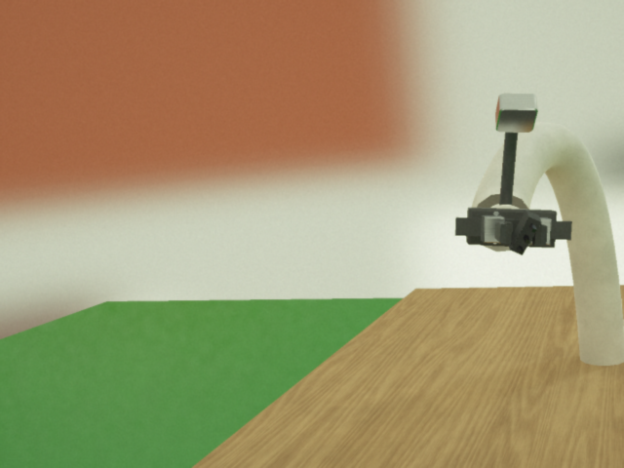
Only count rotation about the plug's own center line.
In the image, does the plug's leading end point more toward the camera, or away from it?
Toward
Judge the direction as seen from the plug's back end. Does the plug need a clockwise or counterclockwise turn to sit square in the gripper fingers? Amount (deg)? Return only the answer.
Clockwise, 23°
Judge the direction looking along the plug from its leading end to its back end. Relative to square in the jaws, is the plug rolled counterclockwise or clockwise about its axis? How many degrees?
Clockwise, 23°
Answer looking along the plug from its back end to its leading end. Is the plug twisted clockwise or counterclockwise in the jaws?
Counterclockwise
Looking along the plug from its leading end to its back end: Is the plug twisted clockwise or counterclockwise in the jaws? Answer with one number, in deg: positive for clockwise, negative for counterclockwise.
23
